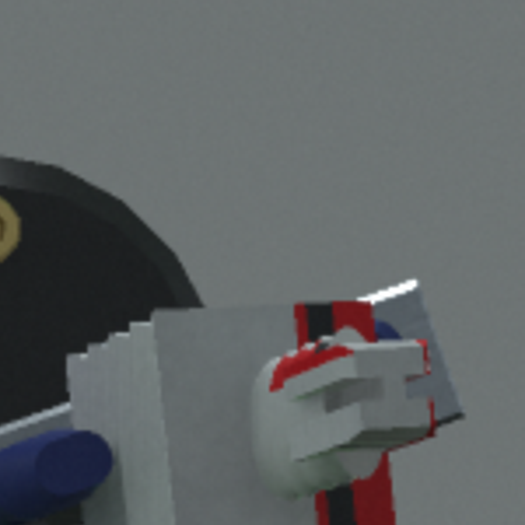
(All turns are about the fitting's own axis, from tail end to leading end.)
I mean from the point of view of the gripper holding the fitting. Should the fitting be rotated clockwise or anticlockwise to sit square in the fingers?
clockwise
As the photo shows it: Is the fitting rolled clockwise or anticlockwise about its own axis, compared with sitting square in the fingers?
clockwise
